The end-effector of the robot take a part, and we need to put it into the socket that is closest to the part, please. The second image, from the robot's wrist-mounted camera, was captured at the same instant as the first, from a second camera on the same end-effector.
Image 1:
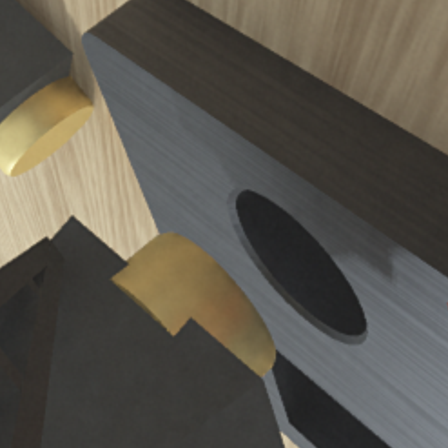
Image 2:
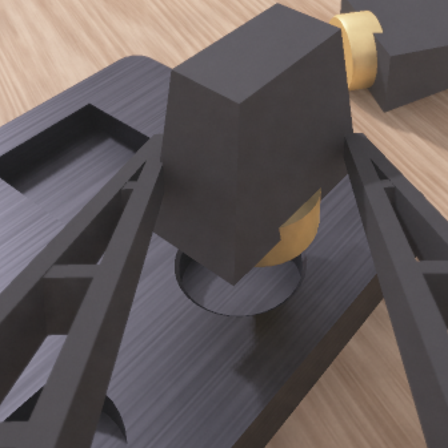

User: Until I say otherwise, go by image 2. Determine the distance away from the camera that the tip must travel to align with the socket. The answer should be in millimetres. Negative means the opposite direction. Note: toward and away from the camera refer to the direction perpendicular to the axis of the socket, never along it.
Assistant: 0.2
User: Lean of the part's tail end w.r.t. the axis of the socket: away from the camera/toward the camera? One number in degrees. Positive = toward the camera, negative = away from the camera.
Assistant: 1.0
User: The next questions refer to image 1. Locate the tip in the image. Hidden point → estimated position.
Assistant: (217, 297)
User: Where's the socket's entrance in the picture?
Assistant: (294, 268)
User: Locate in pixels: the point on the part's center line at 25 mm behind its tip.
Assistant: (66, 428)
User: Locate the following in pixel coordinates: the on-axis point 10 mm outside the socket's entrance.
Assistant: (238, 316)
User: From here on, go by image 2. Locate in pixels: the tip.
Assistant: (259, 222)
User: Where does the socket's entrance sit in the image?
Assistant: (240, 260)
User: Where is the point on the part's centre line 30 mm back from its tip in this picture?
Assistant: (260, 95)
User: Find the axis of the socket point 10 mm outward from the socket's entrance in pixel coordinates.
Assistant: (240, 224)
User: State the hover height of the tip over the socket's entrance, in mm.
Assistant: 10.7 mm
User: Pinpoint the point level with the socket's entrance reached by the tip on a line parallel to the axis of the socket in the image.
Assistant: (259, 261)
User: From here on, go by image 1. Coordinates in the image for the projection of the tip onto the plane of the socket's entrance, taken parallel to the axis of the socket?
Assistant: (279, 245)
